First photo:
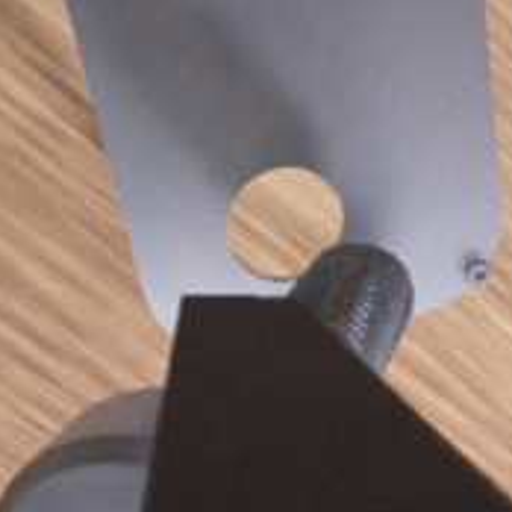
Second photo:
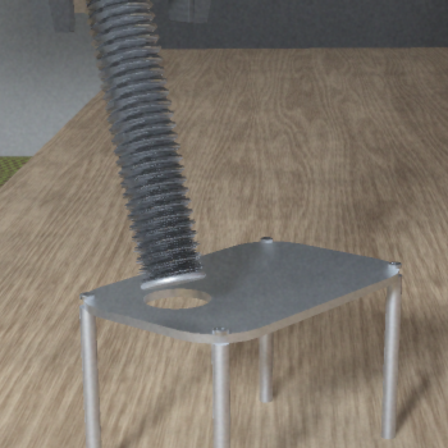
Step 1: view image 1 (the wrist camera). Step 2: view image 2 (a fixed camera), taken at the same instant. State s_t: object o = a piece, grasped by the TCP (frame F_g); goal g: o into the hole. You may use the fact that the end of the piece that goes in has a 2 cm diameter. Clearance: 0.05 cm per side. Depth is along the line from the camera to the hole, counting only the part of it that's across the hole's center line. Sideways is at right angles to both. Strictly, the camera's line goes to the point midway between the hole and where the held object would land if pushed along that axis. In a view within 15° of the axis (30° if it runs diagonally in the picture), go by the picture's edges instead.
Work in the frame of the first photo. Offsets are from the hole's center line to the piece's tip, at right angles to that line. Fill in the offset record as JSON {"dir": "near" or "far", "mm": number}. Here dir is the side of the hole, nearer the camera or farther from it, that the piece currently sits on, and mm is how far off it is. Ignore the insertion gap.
{"dir": "far", "mm": 14}
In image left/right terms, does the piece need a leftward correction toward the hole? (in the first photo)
Yes
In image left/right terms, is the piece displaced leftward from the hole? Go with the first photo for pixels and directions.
No
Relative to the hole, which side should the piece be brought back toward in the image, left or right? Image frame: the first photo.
Left
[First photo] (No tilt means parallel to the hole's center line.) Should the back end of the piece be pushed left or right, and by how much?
Right, 19°
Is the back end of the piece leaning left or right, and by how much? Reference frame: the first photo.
Left, 19°
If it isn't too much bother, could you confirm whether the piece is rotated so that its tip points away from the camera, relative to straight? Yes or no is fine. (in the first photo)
Yes
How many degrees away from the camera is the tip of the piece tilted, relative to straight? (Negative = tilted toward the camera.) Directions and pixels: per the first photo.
11°
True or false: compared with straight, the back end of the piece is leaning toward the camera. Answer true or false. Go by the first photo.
true
